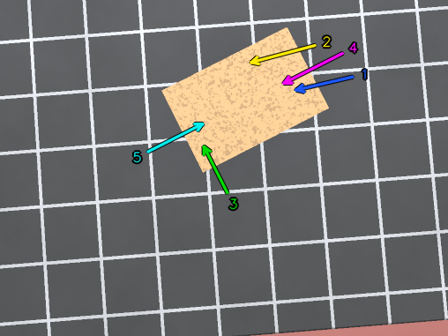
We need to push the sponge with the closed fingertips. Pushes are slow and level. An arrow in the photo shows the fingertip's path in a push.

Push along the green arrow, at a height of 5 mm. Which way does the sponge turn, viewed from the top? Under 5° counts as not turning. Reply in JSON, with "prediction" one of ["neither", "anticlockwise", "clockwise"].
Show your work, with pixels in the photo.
The push goes from (227, 192) to (204, 146).
In the photo, it goes mostly up.
The center of mass is at (245, 101).
The push's line passes left of the center of mass.
Pushing up, left of the center of mass, turns it clockwise.
Answer: {"prediction": "clockwise"}
